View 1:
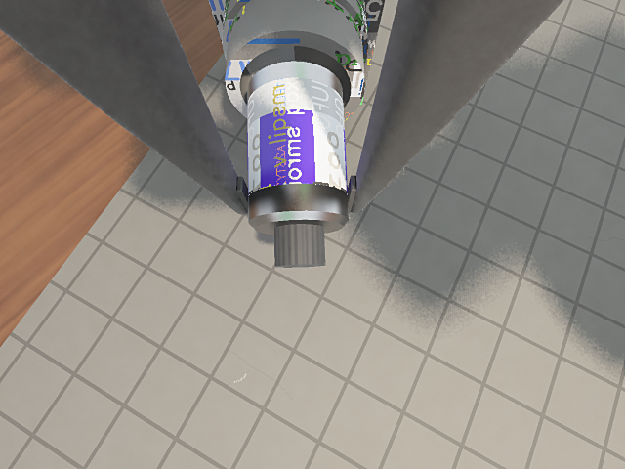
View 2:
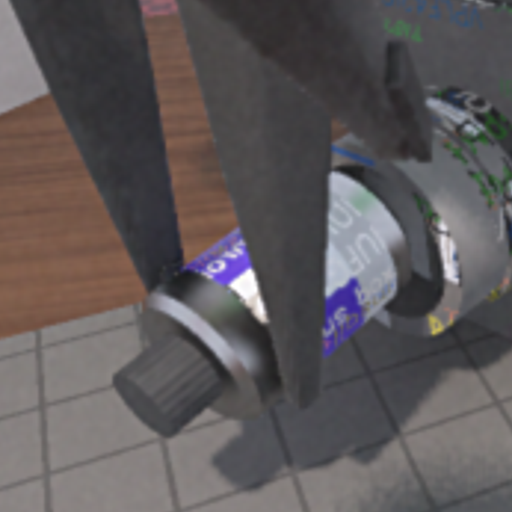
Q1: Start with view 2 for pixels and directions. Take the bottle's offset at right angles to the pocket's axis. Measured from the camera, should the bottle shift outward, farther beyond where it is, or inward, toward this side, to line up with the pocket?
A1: Outward
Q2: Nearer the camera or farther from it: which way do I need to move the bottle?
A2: Farther from it.
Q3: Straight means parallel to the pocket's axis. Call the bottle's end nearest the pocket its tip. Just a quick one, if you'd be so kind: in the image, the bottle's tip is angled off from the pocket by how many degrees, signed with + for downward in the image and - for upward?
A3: -6°
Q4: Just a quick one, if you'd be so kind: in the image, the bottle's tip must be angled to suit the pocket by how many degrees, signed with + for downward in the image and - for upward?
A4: +6°
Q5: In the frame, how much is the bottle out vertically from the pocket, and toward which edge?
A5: 5.0 mm, toward the top edge
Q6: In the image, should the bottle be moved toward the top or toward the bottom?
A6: Bottom
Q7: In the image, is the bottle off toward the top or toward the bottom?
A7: Top
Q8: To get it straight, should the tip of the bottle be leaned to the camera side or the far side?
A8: Lean it 4° to the far side.
